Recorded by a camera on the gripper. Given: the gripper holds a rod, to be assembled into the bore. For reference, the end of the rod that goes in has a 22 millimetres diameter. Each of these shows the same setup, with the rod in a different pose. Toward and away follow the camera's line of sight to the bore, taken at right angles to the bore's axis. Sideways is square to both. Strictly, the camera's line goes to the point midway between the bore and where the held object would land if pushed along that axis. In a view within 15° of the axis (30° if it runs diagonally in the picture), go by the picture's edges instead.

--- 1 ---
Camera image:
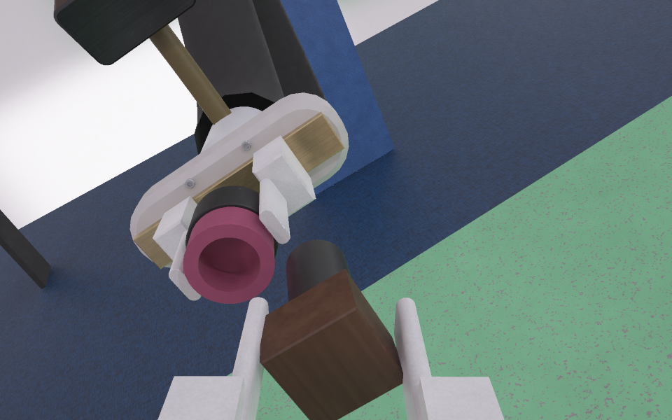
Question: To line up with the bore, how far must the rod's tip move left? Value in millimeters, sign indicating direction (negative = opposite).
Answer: 31.3

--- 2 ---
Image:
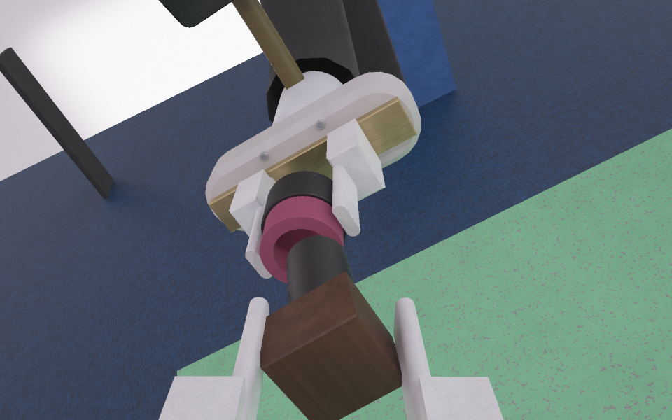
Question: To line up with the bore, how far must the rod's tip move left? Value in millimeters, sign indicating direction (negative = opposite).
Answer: 5.8

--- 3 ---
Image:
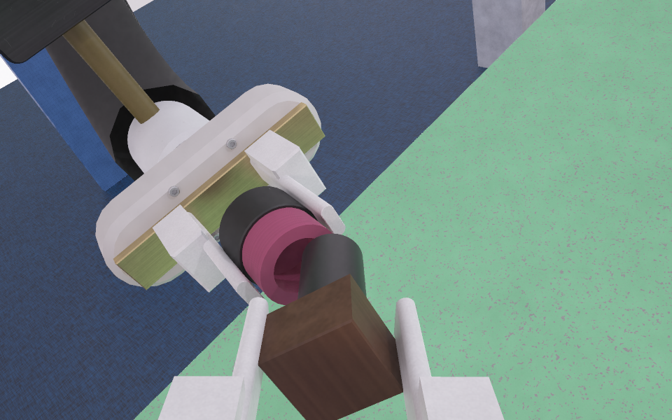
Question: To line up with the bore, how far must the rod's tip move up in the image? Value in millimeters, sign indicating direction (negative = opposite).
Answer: -8.9
